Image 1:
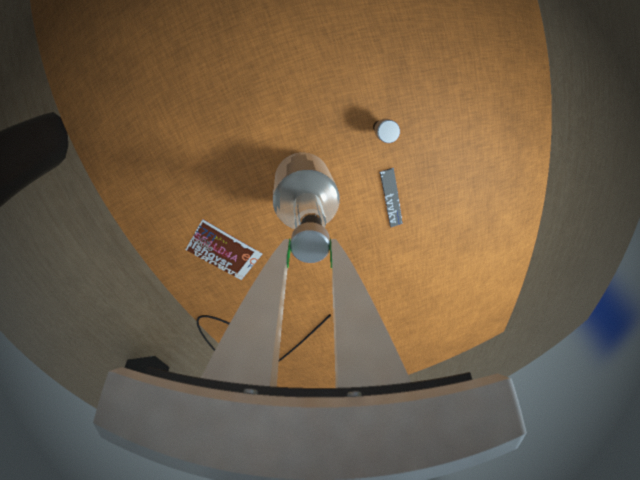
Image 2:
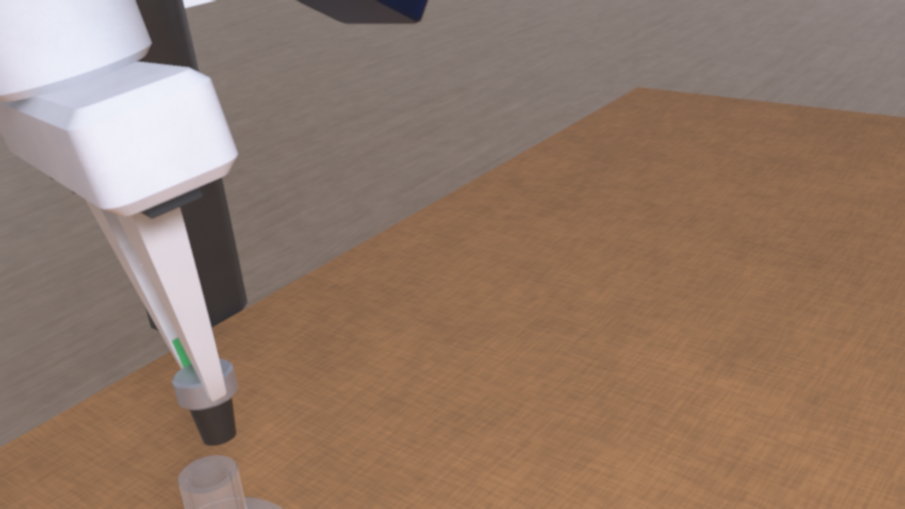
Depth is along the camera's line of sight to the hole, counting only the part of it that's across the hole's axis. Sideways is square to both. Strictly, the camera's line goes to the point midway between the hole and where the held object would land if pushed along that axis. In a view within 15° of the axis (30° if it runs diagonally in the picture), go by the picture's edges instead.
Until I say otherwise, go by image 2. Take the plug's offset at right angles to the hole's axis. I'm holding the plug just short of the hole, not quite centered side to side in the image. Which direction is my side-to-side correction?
Leftward.
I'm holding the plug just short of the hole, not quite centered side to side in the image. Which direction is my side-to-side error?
Rightward.
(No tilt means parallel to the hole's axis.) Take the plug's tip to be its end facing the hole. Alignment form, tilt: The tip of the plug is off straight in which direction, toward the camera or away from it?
The tip is off straight by 7° toward the camera.
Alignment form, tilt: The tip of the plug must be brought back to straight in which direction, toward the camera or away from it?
The tip must be brought back 7° away from the camera.
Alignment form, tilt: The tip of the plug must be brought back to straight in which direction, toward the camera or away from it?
The tip must be brought back 7° away from the camera.
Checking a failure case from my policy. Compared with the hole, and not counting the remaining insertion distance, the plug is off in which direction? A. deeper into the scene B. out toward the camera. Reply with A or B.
A
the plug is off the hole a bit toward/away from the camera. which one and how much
away, 2.6 mm
